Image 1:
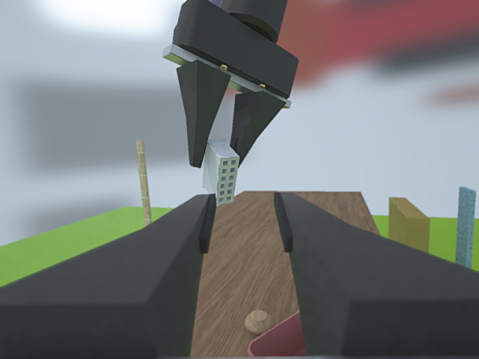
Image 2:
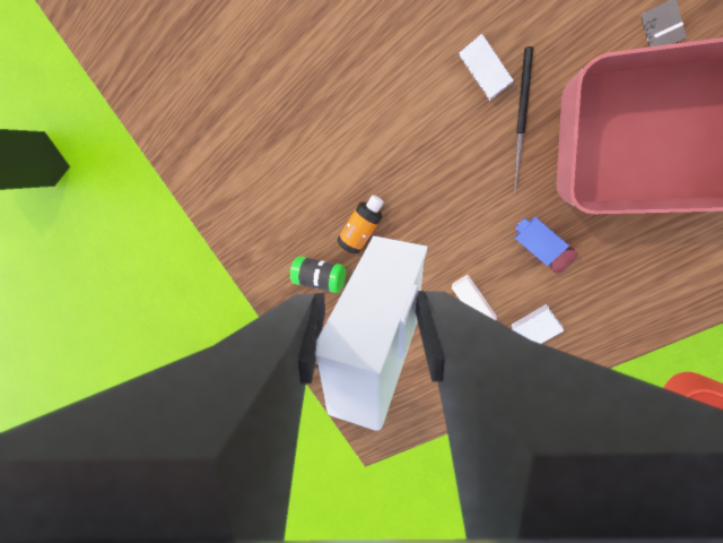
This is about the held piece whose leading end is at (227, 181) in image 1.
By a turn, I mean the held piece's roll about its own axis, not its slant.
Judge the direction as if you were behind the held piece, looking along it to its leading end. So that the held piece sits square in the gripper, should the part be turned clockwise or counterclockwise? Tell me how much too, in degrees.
counterclockwise, 19.9 degrees
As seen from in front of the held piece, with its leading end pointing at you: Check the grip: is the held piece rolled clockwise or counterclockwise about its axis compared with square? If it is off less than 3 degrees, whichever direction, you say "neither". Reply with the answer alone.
counterclockwise
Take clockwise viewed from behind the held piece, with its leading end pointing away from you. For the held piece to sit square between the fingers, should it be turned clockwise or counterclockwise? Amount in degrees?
counterclockwise, 19.9 degrees
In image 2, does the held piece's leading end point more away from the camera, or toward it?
away
